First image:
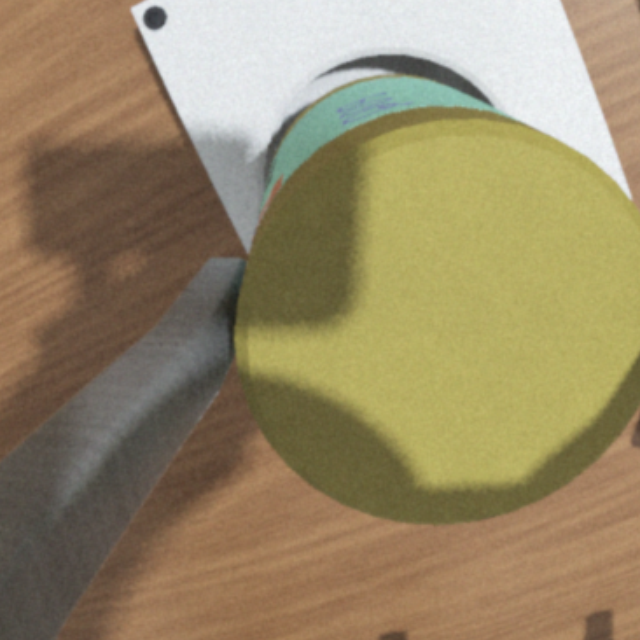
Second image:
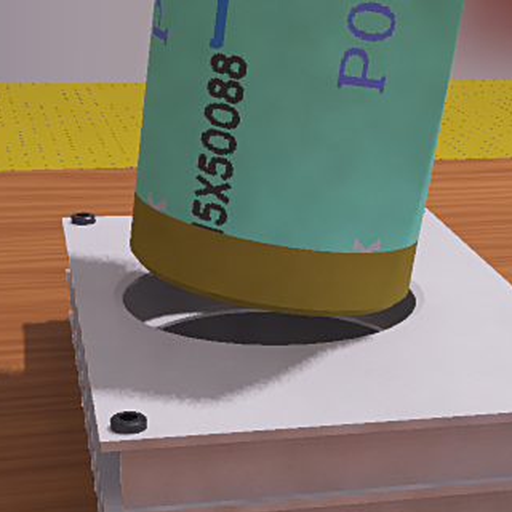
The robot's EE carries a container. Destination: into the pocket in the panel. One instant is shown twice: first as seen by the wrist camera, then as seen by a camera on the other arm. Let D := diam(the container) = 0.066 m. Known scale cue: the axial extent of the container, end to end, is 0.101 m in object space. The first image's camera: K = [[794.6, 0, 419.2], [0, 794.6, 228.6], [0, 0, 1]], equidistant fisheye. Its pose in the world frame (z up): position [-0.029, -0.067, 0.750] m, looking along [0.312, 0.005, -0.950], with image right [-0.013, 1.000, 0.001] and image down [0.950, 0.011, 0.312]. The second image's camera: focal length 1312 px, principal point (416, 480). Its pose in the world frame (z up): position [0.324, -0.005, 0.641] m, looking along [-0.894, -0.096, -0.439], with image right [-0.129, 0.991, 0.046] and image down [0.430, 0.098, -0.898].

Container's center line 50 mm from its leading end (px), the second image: (302, 55)
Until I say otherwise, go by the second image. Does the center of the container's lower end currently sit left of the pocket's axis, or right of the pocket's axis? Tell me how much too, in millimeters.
Left, 0.2 mm
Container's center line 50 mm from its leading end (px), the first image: (416, 250)
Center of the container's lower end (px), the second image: (270, 272)
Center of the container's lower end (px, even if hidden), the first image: (391, 197)
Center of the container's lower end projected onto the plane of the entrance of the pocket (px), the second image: (270, 295)
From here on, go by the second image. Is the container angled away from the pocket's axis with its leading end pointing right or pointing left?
Left
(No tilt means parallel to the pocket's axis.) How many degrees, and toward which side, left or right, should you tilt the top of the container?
8.3 degrees, left
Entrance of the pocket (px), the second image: (271, 291)
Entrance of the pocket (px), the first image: (390, 182)
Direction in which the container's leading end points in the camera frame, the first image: [-0.14, -0.25, 0.96]
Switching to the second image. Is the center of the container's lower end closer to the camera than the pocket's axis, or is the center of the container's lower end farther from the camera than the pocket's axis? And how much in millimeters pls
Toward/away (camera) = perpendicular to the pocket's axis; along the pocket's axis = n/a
Closer, 2.6 mm
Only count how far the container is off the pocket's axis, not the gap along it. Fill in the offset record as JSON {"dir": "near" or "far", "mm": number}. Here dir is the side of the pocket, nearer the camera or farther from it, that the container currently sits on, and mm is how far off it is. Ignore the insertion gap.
{"dir": "near", "mm": 2.6}
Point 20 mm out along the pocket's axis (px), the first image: (387, 203)
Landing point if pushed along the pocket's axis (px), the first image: (392, 192)
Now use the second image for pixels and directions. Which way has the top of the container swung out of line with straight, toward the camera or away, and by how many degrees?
Away from the camera, 1.6°
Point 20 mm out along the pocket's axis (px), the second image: (270, 209)
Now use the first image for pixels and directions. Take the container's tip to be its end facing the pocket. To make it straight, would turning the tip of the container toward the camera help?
Yes
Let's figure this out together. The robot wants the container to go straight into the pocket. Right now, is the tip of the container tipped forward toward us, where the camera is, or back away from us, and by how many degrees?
Back away from us, 4.3 degrees.
